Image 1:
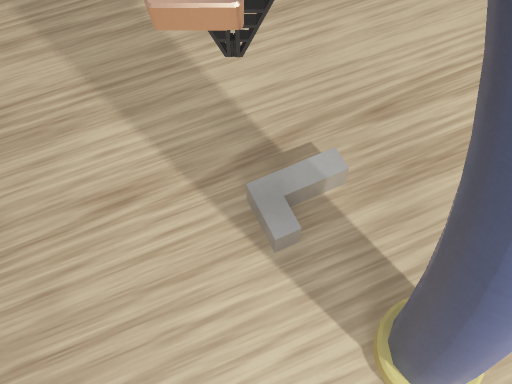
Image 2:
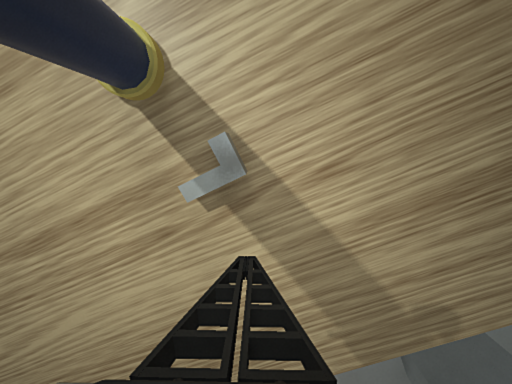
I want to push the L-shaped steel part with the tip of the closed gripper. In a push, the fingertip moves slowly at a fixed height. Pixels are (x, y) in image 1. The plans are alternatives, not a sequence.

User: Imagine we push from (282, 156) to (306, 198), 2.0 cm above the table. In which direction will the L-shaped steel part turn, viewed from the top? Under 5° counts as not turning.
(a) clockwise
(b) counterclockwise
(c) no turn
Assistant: a

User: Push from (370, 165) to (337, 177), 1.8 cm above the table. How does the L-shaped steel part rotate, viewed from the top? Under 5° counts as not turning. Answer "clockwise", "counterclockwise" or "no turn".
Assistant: no turn

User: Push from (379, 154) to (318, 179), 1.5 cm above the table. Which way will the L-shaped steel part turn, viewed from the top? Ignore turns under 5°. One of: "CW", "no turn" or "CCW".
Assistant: no turn

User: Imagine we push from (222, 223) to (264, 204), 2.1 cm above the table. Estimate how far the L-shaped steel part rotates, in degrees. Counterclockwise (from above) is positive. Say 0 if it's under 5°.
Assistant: 0
